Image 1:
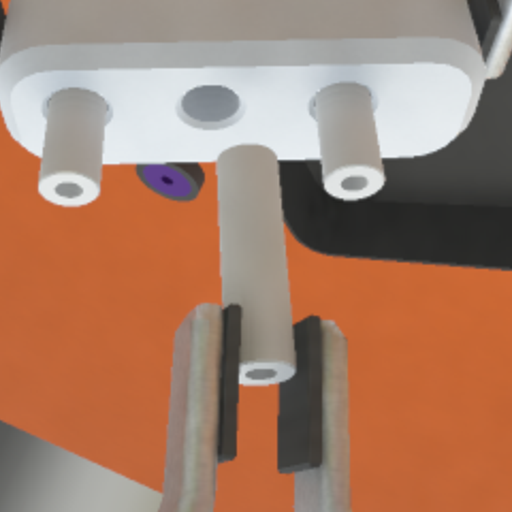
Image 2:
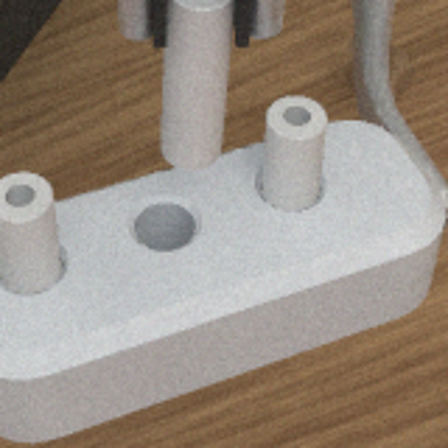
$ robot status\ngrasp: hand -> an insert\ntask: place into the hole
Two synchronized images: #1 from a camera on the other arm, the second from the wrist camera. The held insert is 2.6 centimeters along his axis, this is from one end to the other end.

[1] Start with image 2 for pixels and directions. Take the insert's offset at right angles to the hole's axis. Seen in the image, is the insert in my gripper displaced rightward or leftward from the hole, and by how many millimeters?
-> Rightward, 3.3 mm

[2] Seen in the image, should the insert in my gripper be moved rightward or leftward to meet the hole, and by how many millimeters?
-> Leftward, 3.3 mm

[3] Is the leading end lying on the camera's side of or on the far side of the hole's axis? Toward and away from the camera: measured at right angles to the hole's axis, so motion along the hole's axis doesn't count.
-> far side

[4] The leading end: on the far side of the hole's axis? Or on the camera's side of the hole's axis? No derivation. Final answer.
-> far side

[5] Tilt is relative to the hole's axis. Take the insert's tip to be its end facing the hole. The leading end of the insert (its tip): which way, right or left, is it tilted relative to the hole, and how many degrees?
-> Left, 2°

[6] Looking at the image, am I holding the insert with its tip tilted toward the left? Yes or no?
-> Yes

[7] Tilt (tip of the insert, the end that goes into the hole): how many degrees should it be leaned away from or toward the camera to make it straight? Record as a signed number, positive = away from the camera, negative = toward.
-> -3°

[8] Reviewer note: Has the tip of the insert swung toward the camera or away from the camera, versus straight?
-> The tip has swung 3° away from the camera.

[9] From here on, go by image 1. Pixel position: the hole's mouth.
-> (210, 108)

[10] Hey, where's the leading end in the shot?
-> (247, 160)

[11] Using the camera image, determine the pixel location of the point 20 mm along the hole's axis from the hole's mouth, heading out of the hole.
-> (213, 240)

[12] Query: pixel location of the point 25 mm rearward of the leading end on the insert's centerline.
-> (260, 361)

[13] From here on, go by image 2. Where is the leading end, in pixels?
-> (191, 146)

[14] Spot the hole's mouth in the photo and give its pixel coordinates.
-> (164, 222)

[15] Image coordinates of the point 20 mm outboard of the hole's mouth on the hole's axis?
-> (162, 108)

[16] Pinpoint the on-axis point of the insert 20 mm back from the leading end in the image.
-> (198, 28)

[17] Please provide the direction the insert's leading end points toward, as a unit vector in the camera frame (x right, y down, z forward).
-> [-0.04, 0.72, 0.69]

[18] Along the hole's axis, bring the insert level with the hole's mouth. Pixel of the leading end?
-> (190, 201)

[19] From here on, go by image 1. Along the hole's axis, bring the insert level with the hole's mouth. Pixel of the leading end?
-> (243, 97)

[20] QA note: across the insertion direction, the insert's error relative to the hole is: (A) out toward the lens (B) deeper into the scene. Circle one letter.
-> A

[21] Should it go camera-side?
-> No.

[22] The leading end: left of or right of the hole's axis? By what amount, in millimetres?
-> right, 4.3 mm
